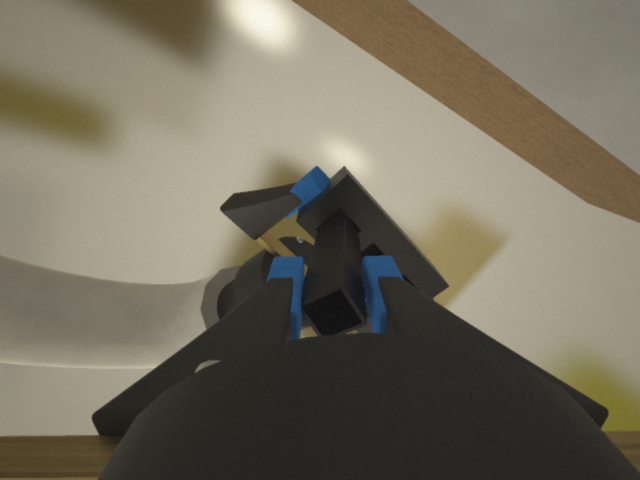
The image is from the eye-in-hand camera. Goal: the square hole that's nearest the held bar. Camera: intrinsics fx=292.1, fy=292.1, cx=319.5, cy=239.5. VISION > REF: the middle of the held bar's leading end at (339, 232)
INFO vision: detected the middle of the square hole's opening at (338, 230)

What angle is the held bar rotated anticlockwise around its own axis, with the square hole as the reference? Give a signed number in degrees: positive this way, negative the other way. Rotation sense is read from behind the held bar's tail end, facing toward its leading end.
-12

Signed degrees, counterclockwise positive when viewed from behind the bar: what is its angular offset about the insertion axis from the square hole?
-12

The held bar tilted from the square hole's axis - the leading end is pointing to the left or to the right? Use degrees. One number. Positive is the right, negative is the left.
5

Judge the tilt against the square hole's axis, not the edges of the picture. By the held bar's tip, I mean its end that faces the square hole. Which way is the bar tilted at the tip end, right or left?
Right

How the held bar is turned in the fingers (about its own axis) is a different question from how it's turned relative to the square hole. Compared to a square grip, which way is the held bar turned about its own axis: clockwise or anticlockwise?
Anticlockwise

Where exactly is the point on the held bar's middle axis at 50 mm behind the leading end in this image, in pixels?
(334, 290)

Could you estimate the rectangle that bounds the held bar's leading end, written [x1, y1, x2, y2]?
[317, 212, 360, 252]

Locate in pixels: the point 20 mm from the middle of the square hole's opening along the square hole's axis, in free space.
(341, 247)

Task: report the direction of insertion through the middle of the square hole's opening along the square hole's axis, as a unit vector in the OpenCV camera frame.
[0.00, -0.40, 0.92]

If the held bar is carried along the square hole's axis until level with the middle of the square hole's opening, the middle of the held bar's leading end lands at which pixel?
(338, 230)
